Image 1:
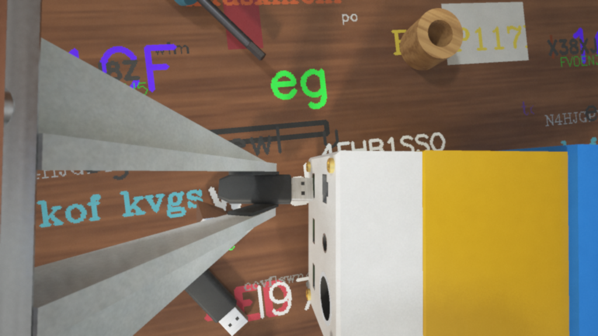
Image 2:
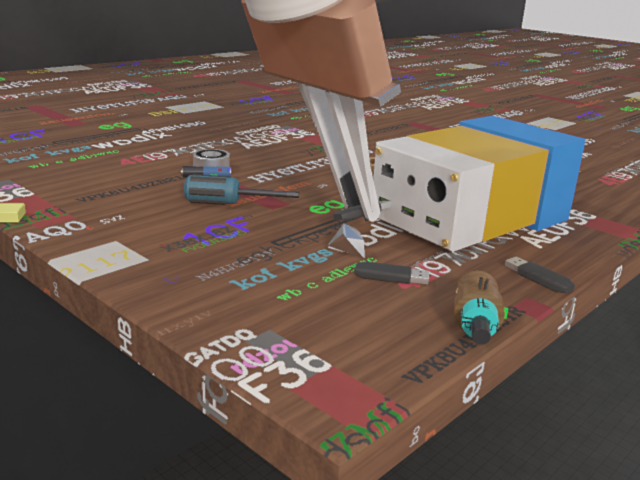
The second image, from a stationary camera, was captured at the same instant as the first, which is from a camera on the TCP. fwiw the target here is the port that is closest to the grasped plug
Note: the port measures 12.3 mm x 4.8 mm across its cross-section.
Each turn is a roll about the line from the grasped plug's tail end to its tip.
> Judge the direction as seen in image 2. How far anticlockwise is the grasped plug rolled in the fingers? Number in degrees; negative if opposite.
18
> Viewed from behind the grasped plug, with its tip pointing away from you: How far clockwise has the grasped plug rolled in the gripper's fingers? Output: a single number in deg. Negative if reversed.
-18
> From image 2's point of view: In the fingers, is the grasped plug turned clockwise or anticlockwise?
anticlockwise
